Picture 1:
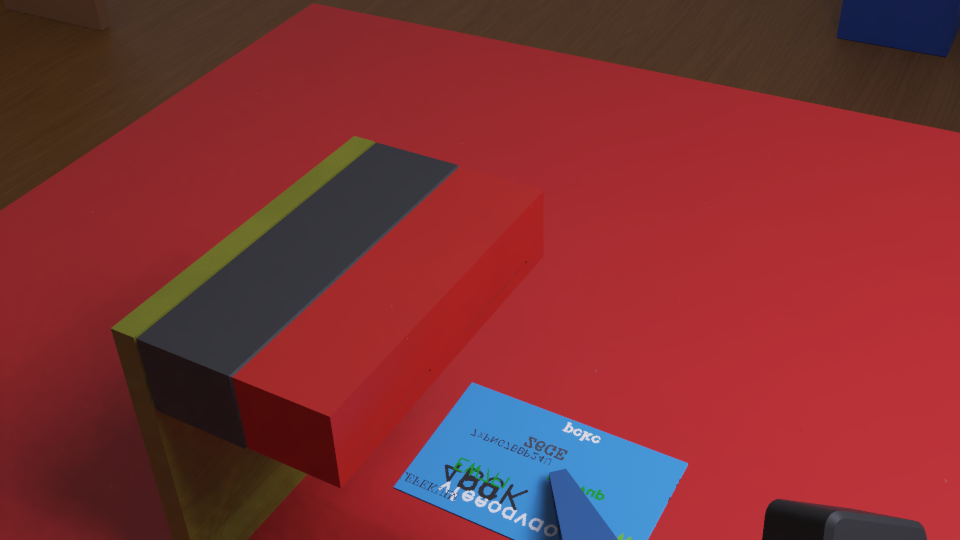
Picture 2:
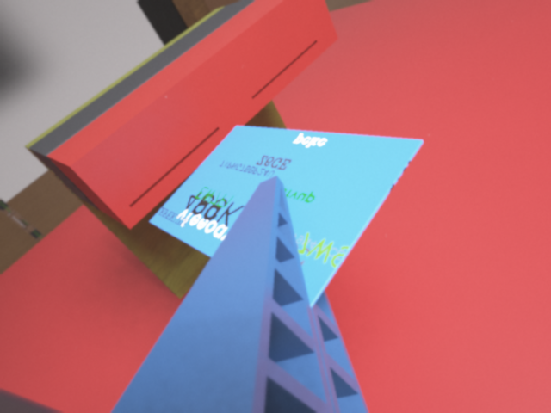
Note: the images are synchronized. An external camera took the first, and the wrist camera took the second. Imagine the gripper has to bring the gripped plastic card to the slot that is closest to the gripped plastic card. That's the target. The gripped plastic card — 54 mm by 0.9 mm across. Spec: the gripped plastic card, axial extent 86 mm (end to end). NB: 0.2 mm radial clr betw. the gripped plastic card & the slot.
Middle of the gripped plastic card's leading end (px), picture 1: (434, 433)
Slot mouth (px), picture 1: (391, 413)
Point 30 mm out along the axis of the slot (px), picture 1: (462, 441)
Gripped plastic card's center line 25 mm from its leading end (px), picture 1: (494, 457)
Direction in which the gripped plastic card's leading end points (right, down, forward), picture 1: [-0.87, -0.28, 0.41]
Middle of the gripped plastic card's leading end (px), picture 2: (195, 171)
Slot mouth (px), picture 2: (177, 164)
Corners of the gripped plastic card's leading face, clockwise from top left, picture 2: (234, 127), (235, 129), (152, 220), (151, 218)
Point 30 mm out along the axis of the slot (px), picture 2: (212, 173)
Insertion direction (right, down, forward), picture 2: [-0.65, -0.19, 0.74]
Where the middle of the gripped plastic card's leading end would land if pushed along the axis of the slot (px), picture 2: (174, 166)
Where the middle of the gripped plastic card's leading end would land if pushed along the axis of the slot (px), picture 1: (389, 415)
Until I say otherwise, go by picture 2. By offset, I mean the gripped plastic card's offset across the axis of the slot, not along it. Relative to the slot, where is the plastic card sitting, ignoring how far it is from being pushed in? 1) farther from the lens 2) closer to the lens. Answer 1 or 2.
2
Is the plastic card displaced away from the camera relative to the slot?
No
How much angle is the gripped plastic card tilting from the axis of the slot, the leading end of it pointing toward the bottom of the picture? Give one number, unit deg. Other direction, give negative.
0
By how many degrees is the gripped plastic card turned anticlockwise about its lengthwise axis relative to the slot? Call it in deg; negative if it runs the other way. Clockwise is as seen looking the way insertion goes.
6
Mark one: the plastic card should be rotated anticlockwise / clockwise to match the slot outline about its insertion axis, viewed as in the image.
clockwise
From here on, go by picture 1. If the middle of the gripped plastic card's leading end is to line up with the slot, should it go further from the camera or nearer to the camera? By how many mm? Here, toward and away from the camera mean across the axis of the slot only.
1.2 mm further
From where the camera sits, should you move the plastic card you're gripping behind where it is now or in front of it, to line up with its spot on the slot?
Behind
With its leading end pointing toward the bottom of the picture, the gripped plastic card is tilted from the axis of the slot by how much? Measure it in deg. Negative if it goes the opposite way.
0
